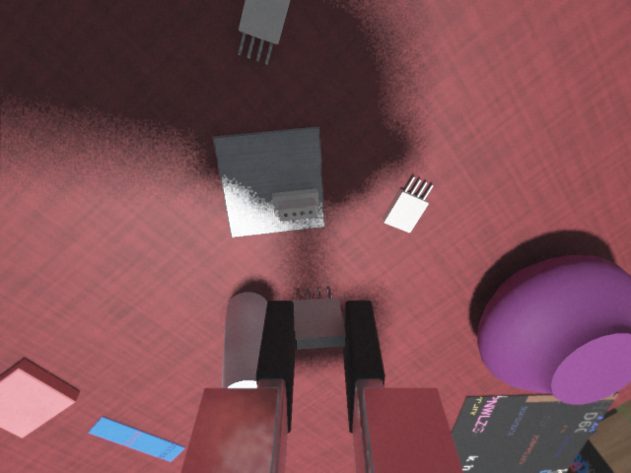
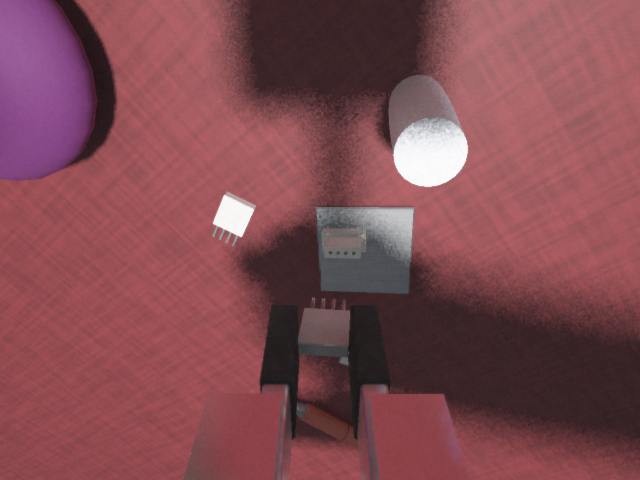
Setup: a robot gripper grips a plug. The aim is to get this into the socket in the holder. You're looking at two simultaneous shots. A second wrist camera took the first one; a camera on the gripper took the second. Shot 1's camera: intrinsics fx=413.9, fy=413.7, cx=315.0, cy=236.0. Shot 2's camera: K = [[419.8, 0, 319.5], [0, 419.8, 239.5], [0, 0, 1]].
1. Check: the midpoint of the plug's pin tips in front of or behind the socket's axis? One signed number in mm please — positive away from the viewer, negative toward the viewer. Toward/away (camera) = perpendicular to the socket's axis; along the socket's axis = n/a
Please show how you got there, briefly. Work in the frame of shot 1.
Shot 1: tip at (313, 288), socket at (298, 213)
Shot 2: tip at (328, 300), socket at (342, 253)
Let g be the gap along the axis, d the offset away from shot 1's camera, and s the offset to the right in shot 1
s ≈ -0.3 mm
In shot 1 it looks 26.4 mm out along the axis: 0.45 g + 0.89 d = 26.4
In shot 2 it looks 16.7 mm out along the axis: 0.55 g - 0.81 d + 0.23 s = 16.7
Solving: g = 42.5 mm, d = 8.2 mm
So: +8.2
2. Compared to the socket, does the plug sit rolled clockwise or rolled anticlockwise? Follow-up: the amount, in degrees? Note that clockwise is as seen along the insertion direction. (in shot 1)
clockwise, 3 degrees
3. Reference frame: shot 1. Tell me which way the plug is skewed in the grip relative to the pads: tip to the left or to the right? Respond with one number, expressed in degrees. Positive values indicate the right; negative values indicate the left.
-5
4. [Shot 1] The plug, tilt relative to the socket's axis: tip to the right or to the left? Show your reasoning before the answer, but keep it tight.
Tip at (313, 288)
20 mm back along its center line: (319, 330)
If it were straight, that would be at (321, 327)
The difference has a component of 3.2 px to the left
At about 3.26 px/mm, that's 3.2 / 3.26 = 1.0 mm
Its tail end leans asin(1.0 / 20) = 3° that way, so its tip points to the right
So: right
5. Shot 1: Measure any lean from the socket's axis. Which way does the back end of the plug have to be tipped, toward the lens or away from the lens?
Toward the lens
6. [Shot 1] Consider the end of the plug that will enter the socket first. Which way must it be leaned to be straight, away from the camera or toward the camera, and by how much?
Away from the camera, 3°
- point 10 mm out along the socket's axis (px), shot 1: (300, 224)
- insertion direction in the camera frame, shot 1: [-0.13, -0.49, 0.86]
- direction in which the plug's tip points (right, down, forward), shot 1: [-0.09, -0.54, 0.84]
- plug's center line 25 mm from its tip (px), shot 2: (322, 350)
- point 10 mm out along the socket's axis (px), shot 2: (340, 266)
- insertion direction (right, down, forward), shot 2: [0.13, -0.51, 0.85]
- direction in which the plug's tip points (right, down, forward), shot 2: [0.09, -0.46, 0.88]
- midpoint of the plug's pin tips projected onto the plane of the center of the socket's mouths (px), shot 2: (340, 237)
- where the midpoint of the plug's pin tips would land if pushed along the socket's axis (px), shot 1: (301, 230)
